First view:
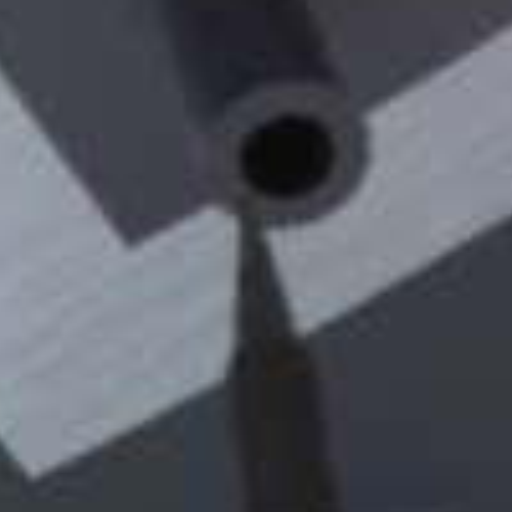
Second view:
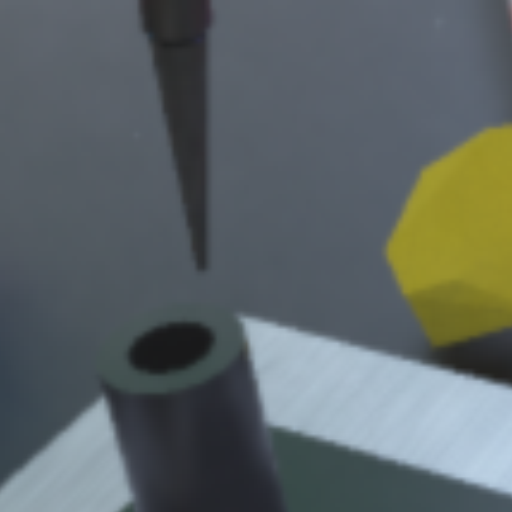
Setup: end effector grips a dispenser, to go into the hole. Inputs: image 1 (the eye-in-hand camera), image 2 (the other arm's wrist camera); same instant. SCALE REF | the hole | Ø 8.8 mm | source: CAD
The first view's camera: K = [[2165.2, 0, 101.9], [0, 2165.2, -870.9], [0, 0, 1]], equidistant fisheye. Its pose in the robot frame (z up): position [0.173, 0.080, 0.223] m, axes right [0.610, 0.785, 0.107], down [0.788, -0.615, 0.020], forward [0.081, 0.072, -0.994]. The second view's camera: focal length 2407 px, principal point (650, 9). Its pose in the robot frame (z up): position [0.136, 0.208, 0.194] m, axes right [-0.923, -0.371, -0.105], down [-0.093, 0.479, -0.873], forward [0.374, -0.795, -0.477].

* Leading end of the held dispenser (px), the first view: (247, 200)
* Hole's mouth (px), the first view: (287, 156)
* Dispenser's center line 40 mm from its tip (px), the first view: (283, 468)
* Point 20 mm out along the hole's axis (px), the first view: (334, 270)
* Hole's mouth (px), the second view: (171, 347)
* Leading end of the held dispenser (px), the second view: (202, 268)
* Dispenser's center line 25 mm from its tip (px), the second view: (179, 47)
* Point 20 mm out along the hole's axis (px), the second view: (129, 181)
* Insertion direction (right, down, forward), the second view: [0.11, 0.87, 0.48]
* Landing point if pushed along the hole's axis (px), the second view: (217, 330)
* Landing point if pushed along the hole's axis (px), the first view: (232, 158)
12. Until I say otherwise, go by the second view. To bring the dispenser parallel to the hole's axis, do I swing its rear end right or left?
Left
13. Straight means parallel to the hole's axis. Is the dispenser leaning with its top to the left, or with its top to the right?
Top to the right
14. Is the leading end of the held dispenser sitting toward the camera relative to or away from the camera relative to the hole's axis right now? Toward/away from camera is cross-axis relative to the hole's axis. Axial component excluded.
Away
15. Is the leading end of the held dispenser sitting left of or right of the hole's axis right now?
Right
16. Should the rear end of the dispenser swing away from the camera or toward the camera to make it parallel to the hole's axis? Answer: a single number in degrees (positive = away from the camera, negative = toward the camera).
0
